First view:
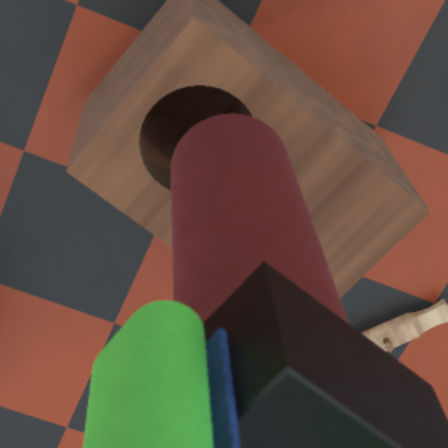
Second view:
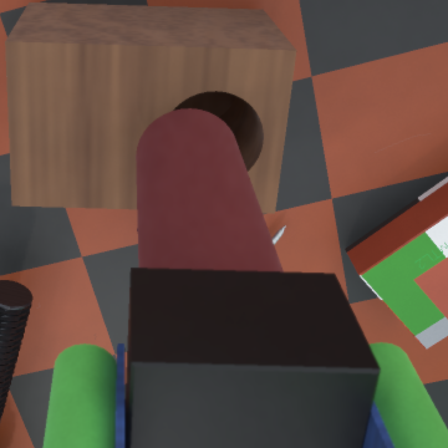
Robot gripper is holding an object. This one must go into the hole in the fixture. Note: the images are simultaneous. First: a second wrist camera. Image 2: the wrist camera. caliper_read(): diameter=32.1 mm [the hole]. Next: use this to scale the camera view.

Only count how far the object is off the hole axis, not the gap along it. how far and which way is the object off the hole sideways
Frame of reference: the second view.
8.7 mm left
